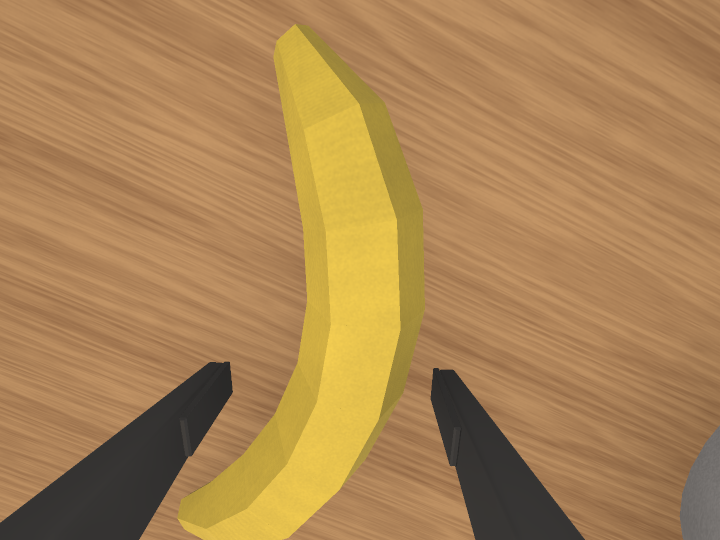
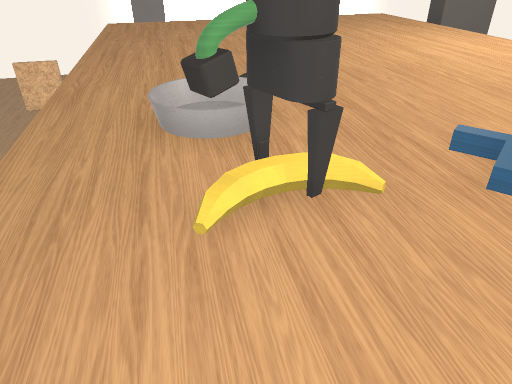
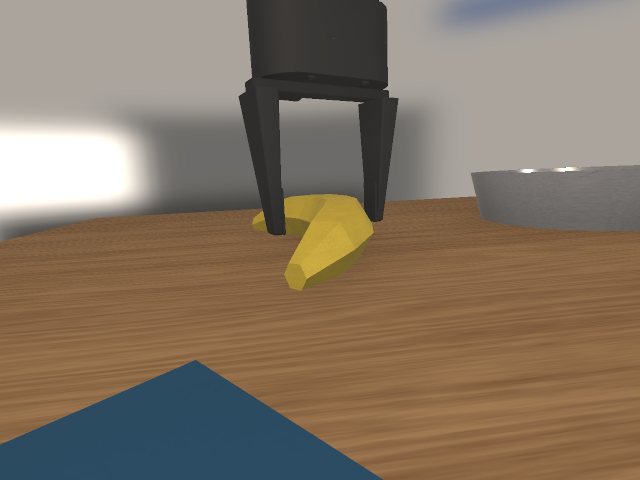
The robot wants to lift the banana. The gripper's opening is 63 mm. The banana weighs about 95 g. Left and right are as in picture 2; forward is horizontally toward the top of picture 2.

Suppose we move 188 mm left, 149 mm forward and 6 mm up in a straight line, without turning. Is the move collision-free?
No
